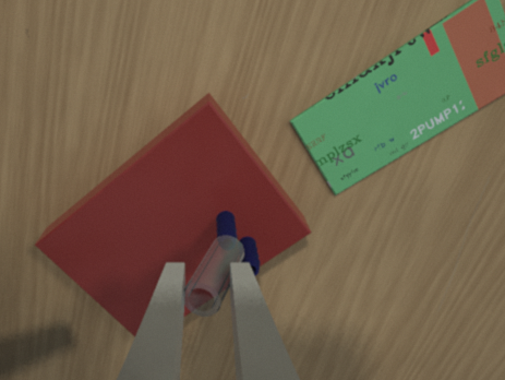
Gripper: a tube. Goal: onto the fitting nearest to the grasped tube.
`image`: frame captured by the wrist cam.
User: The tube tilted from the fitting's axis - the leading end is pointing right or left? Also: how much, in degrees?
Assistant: 17° right
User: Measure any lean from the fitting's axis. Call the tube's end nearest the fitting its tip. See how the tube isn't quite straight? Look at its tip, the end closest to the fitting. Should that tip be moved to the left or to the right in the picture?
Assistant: Left
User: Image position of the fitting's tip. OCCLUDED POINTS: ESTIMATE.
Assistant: (227, 243)
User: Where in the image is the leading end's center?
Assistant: (228, 250)
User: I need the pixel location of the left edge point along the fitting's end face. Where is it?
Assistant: (219, 243)
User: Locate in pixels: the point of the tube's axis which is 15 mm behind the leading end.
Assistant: (215, 273)
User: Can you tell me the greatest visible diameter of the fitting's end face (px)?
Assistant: 16
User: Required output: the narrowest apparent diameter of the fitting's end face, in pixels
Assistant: 14
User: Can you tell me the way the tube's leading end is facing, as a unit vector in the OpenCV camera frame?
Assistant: [0.29, -0.45, 0.84]
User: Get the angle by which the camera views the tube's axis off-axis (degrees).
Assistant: 31
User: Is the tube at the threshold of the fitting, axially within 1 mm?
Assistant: No
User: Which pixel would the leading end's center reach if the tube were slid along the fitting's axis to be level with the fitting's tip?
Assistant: (227, 242)
